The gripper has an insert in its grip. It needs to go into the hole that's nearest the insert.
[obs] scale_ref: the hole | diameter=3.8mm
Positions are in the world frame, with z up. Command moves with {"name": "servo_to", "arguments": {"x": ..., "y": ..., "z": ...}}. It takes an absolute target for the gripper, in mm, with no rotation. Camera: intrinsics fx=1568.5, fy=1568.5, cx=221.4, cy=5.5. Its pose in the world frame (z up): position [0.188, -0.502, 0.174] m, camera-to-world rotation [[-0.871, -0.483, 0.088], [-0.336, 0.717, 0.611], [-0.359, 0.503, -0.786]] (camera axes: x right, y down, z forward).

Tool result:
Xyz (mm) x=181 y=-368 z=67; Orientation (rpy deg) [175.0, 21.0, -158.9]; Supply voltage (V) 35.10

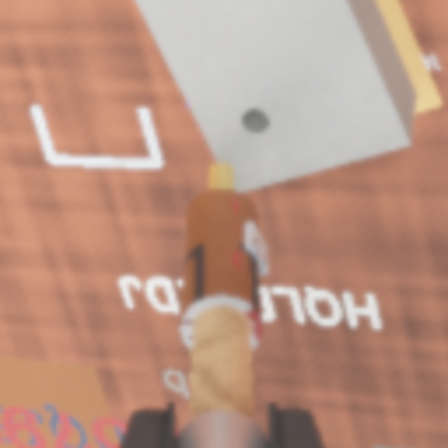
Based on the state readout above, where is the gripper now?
x=181 y=-368 z=67

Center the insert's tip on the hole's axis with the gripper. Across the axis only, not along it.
{"name": "servo_to", "arguments": {"x": 180, "y": -377, "z": 65}}

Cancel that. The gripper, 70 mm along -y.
{"name": "servo_to", "arguments": {"x": 181, "y": -438, "z": 67}}
